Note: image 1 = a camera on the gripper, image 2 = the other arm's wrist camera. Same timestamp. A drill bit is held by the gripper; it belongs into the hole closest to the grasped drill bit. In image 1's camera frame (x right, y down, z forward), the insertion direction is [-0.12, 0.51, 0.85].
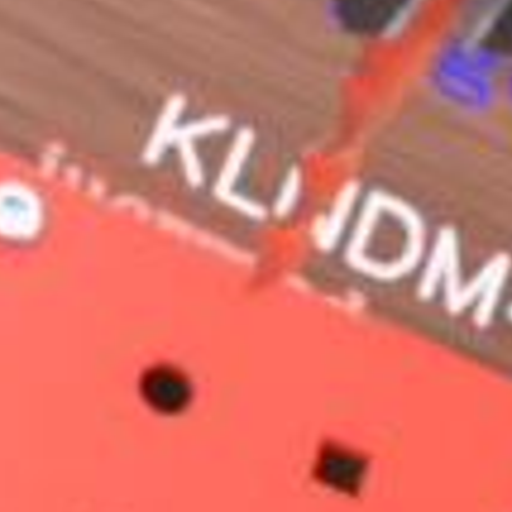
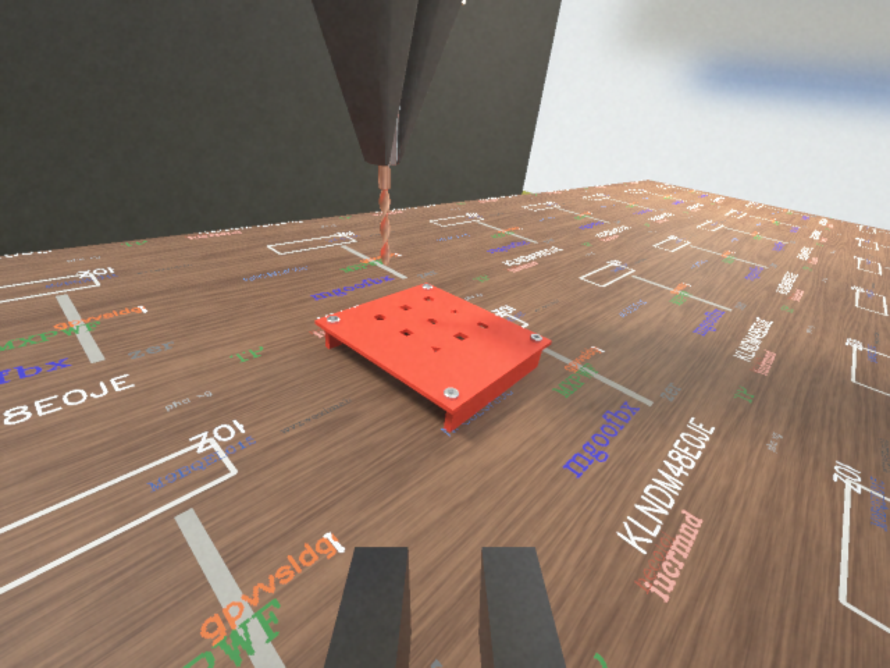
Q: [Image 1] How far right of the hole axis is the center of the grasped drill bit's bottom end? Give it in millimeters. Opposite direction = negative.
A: 0.6
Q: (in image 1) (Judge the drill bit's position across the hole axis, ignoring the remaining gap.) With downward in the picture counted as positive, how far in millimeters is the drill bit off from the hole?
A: +1.1 mm
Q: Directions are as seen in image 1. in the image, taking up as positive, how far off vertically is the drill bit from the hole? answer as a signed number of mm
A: -1.1 mm
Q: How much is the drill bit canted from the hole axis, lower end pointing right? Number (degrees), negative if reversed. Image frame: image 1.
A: 1
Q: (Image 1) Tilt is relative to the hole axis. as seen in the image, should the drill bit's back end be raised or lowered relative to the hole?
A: it should be lowered.
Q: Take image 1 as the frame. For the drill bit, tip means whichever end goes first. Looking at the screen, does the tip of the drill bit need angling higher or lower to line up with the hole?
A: Higher
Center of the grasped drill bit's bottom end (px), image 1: (259, 279)
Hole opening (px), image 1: (166, 387)
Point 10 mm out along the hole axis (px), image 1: (196, 344)
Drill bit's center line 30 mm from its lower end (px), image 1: (378, 75)
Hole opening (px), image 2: (379, 317)
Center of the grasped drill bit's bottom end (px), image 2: (385, 263)
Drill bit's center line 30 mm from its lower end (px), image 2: (384, 190)
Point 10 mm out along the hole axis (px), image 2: (380, 297)
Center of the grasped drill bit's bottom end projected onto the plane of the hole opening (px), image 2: (382, 317)
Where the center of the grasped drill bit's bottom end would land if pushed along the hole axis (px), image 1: (174, 400)
